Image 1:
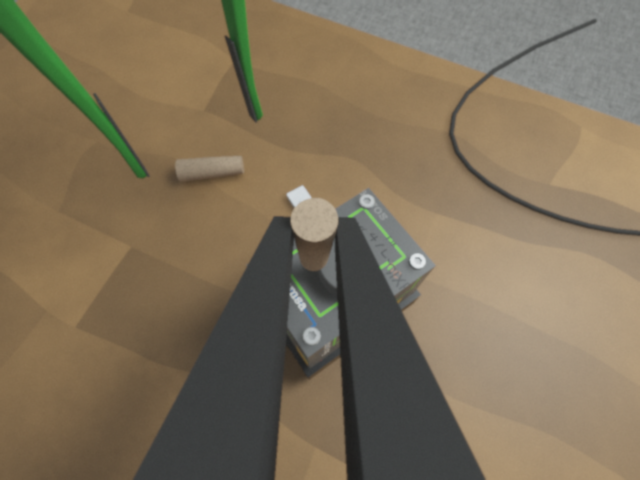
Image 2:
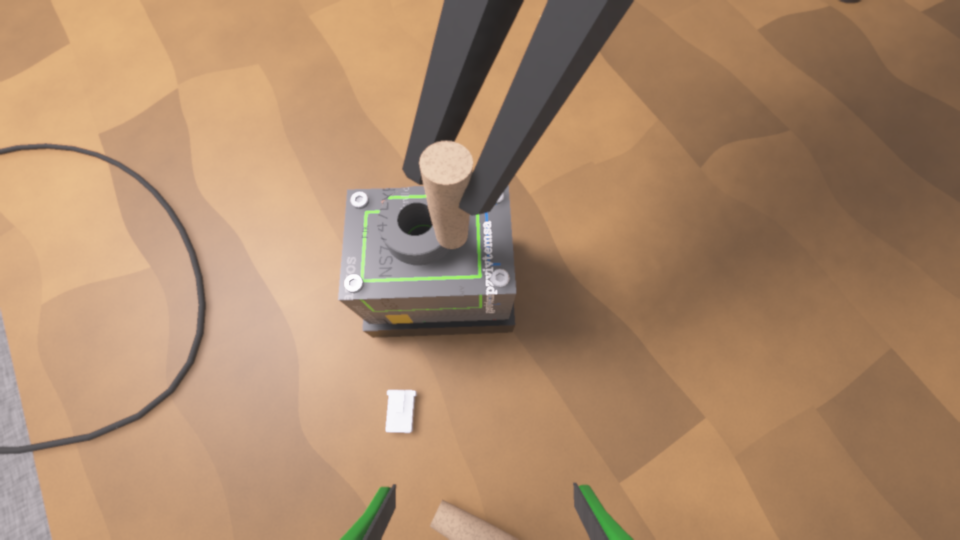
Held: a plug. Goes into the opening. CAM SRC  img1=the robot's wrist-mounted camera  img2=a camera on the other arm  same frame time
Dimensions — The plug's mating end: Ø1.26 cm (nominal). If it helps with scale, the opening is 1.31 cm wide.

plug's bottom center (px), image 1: x=313, y=257
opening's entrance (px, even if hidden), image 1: x=353, y=258
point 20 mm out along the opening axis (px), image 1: x=358, y=237
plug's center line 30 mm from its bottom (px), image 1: x=314, y=229
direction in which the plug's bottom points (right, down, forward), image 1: [-0.01, 0.32, 0.95]
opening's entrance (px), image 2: x=415, y=219
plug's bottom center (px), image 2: x=451, y=234
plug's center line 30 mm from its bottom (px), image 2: x=447, y=181
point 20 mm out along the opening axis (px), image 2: x=405, y=189
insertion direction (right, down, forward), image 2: [0.00, 0.33, 0.94]
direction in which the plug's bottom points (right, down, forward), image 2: [-0.03, 0.40, 0.92]
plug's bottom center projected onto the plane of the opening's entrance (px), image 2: x=452, y=238
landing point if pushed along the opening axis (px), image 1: x=314, y=260
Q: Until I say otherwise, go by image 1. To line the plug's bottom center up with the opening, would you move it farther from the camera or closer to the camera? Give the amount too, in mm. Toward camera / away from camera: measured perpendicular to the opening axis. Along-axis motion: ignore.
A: farther, 2.5 mm
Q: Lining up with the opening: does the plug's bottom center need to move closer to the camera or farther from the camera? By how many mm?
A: farther, 2.5 mm
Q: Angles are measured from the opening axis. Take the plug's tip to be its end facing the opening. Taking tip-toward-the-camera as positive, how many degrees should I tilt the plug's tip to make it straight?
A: 4.1 degrees
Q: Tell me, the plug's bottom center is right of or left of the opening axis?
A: left
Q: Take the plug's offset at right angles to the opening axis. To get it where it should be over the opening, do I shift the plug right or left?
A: right
